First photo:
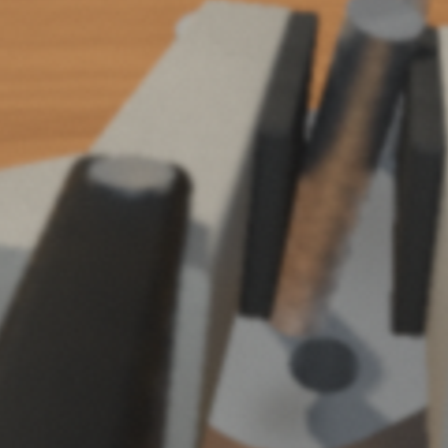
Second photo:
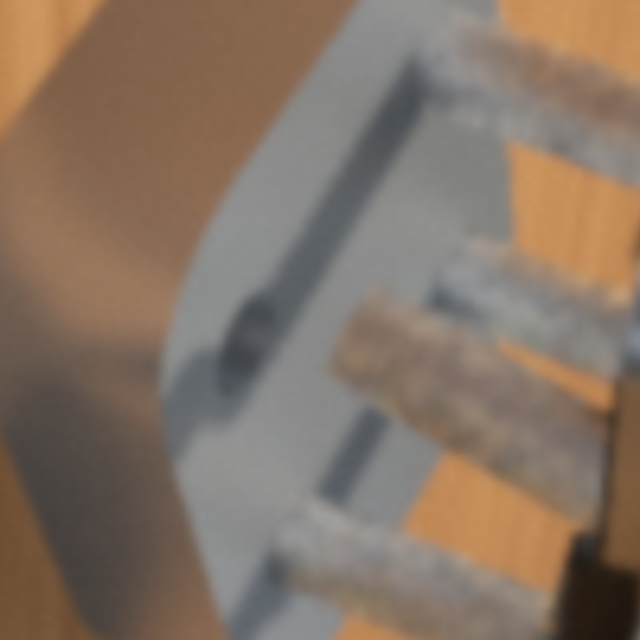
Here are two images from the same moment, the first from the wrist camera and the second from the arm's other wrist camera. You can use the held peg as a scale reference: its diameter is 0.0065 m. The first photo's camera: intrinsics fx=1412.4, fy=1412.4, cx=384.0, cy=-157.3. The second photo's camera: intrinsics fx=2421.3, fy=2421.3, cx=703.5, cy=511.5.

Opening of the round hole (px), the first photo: (324, 364)
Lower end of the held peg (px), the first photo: (294, 309)
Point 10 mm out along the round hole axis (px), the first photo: (333, 285)
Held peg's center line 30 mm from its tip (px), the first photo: (374, 47)
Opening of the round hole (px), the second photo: (246, 341)
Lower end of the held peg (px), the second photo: (359, 333)
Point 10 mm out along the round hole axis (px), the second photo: (397, 403)
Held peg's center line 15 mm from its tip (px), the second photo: (580, 461)
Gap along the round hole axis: 6.8 mm
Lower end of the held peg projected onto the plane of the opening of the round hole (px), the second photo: (256, 292)
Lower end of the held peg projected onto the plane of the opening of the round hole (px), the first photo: (289, 362)
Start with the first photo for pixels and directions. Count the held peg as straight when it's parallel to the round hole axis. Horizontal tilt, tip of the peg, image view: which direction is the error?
Left
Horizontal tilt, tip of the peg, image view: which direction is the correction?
Right
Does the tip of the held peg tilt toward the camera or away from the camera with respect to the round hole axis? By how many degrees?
0 degrees
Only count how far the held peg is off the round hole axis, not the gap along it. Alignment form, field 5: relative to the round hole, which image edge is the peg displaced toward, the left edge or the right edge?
Left edge
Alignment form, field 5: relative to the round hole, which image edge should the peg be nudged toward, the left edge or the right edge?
Right edge
